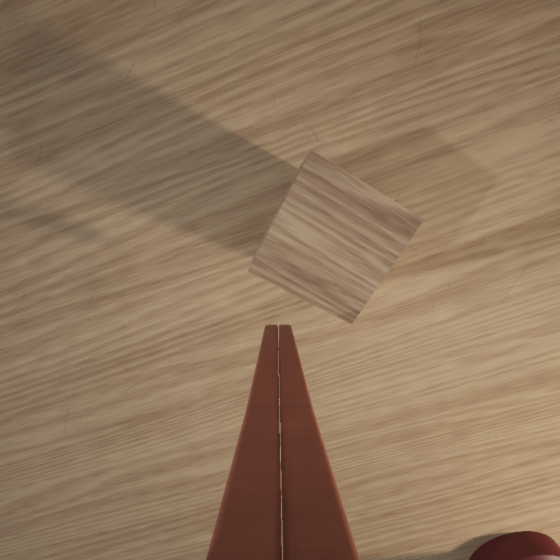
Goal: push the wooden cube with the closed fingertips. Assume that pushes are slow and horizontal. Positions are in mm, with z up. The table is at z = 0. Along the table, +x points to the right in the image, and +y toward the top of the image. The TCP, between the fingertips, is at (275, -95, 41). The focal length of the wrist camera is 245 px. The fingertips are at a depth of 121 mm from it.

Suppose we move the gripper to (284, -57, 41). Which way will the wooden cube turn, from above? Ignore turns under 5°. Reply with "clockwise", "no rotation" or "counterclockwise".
clockwise

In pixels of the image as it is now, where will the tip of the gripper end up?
(298, 253)

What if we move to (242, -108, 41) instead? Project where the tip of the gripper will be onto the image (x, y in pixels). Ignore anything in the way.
(212, 352)

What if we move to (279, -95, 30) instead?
(285, 318)

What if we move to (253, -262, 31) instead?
(248, 525)
